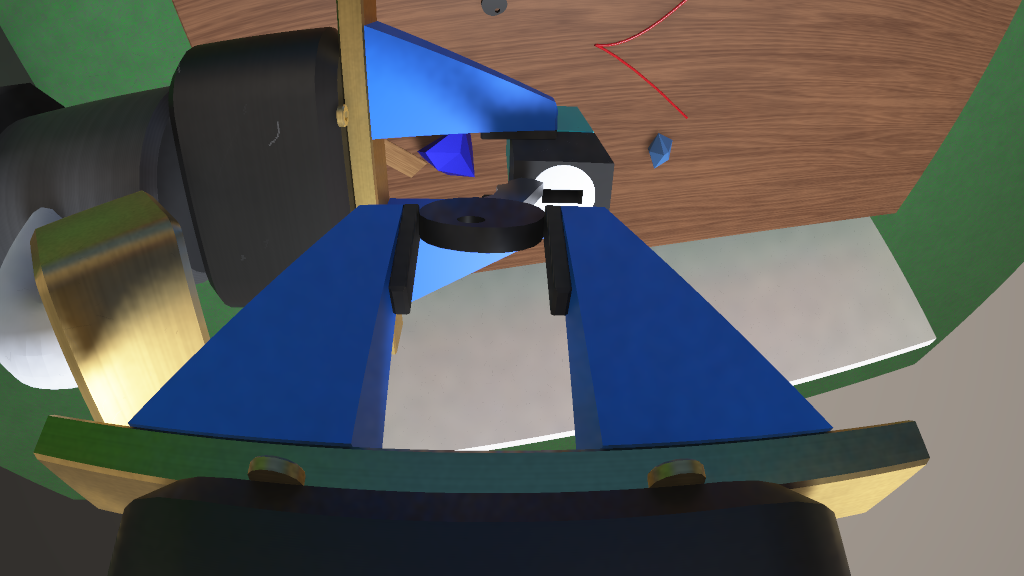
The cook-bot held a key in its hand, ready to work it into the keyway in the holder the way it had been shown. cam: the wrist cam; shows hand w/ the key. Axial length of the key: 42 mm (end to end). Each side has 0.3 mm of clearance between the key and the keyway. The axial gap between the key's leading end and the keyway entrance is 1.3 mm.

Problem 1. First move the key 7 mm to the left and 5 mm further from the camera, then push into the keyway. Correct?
No. That move goes the wrong way. Tilt the key's back end 12° to the right and 14° further from the camera, pivoting on its tip. Move the key 7 mm to the right and 5 mm further from the camera. Then guide it straight in.
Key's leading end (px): (526, 184)
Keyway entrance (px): (562, 196)
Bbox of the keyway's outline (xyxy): [541, 188, 583, 203]
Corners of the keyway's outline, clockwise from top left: (542, 188), (583, 190), (582, 203), (541, 202)
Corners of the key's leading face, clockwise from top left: (521, 177), (532, 178), (531, 191), (520, 189)
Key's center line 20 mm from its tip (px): (502, 204)
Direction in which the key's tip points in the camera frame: [0.23, -0.35, 0.91]
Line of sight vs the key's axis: 16°
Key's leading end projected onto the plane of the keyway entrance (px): (526, 182)
